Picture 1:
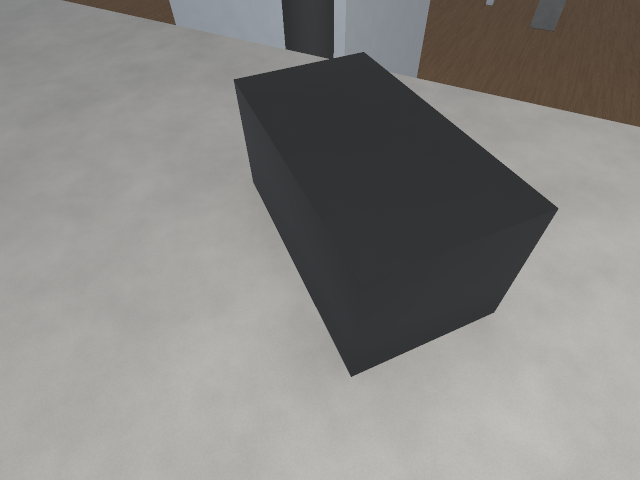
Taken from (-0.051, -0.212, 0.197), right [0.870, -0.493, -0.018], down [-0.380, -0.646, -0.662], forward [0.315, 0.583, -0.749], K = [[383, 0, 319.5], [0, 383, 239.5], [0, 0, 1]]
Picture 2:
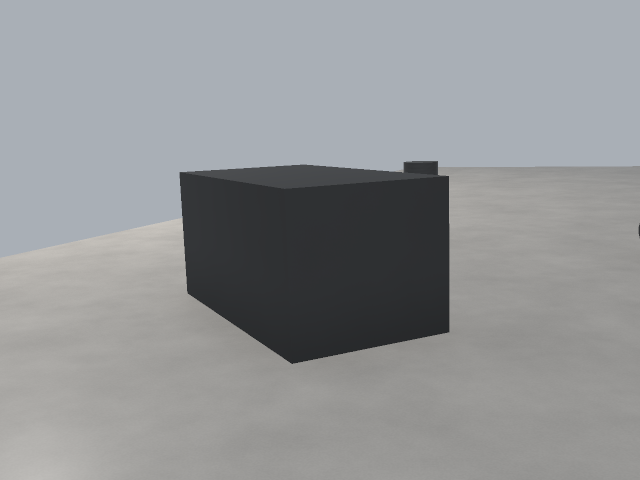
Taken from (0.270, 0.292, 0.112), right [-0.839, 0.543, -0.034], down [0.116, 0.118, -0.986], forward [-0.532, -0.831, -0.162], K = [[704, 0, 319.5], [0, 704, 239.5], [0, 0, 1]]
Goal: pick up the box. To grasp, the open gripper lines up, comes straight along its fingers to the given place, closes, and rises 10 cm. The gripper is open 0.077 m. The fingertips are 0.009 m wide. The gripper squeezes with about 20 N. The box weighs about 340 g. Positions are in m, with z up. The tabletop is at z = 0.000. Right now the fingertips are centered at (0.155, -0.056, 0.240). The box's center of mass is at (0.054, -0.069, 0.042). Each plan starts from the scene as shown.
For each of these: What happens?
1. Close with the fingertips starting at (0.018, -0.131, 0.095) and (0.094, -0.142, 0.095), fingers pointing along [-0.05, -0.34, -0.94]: The fingers miss it, and close on air.
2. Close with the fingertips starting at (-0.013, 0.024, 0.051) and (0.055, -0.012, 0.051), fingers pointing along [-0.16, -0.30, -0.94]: A finger hits the box on the way in.
